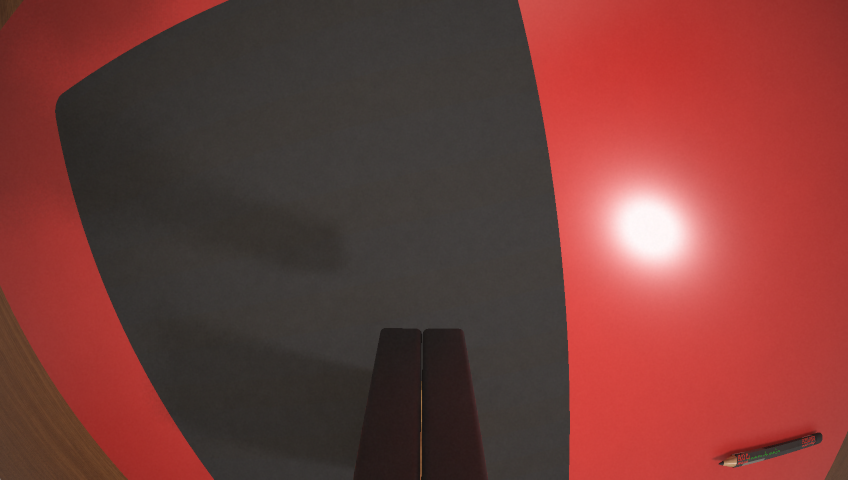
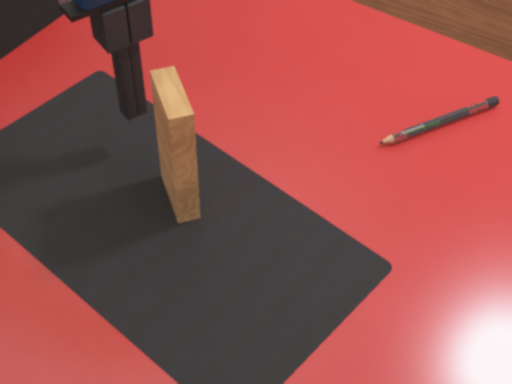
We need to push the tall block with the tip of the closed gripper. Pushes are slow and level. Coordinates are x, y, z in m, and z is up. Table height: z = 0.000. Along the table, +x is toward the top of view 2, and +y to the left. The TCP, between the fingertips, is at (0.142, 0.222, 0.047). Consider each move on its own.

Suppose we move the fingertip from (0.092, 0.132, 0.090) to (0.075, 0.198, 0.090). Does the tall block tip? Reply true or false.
true

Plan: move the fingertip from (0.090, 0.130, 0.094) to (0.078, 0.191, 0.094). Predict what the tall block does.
It starts to tip over.

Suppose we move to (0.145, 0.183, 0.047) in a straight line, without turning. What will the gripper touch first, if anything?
Nothing

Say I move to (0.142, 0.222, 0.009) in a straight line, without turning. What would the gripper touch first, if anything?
Nothing

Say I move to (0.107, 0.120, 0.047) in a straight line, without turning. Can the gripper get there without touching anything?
No.
